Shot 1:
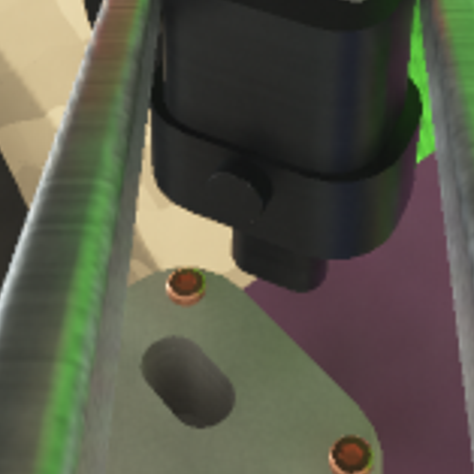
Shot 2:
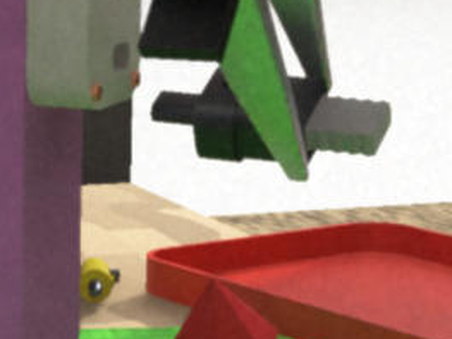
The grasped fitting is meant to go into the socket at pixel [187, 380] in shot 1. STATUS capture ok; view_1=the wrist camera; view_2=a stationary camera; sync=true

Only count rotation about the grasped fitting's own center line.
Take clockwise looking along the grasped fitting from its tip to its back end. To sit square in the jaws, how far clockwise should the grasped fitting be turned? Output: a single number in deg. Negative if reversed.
+24
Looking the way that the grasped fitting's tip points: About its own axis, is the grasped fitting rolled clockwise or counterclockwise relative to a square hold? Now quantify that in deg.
24° clockwise
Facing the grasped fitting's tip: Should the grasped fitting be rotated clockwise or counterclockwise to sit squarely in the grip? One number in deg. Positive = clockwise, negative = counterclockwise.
+24
